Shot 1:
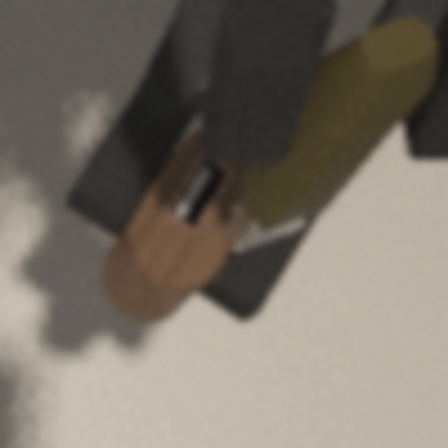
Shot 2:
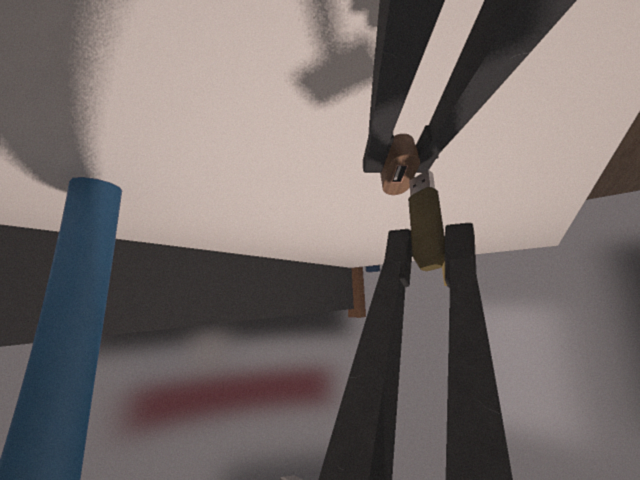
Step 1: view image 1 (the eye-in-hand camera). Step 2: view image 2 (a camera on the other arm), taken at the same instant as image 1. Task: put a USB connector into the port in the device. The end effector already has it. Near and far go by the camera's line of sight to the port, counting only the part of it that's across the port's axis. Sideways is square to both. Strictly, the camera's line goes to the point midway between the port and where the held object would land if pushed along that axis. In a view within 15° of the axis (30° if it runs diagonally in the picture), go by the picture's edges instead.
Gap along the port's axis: 1.4 mm

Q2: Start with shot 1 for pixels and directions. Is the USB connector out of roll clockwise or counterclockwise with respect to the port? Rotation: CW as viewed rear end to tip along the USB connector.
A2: Clockwise

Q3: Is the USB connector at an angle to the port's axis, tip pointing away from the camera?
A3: Yes

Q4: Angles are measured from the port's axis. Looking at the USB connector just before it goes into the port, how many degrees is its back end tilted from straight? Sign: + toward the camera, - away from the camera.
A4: +5°
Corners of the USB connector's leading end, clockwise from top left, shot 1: [222, 228], [287, 204], [299, 228], [234, 253]

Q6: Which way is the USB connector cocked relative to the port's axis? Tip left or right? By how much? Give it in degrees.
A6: 4° right

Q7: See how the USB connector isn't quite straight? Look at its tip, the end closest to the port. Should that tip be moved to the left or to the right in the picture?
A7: Left
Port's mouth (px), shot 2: [399, 174]
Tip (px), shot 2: [420, 176]
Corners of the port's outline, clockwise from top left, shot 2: [397, 165], [407, 165], [400, 182], [391, 182]
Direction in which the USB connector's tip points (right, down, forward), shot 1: [-0.13, 0.23, 0.96]
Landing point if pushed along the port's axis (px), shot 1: [257, 232]
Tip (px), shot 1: [261, 228]
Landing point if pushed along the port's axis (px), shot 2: [420, 174]
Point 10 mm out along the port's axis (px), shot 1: [223, 162]
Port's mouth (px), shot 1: [199, 192]

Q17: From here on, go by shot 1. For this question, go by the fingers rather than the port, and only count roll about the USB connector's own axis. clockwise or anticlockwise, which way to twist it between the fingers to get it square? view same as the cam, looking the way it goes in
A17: clockwise
